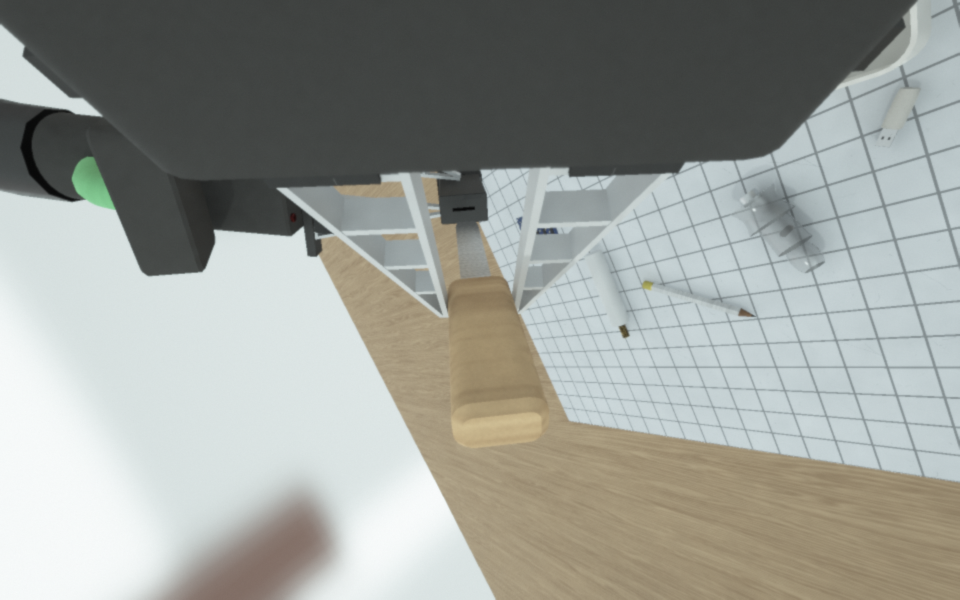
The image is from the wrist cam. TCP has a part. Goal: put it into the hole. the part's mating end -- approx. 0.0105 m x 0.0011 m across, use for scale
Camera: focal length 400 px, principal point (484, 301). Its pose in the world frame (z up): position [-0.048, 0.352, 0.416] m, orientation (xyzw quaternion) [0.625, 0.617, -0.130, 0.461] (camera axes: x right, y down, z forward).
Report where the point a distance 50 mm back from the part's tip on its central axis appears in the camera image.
(473, 264)

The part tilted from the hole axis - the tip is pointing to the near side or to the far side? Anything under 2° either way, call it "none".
none

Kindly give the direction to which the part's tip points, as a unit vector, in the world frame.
[-0.10, -0.79, -0.60]

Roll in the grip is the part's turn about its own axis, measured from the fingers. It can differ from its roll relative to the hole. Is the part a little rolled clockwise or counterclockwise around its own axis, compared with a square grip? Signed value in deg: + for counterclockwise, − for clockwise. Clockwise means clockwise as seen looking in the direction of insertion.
1

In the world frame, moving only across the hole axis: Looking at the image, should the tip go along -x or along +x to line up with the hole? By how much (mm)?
-x, 2.9 mm

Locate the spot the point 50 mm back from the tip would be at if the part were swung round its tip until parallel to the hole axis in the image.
(473, 264)

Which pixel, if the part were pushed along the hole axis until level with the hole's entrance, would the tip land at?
(464, 214)

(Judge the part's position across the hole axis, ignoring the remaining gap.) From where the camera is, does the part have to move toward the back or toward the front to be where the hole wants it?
front

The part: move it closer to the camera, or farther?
Closer

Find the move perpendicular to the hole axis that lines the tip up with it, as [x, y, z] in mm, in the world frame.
[-2.9, 0.3, 0.1]

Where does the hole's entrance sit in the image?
(463, 209)

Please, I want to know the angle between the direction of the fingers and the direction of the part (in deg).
51°

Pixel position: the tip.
(466, 222)

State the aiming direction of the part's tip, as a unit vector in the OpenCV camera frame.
[-0.09, -0.48, 0.87]
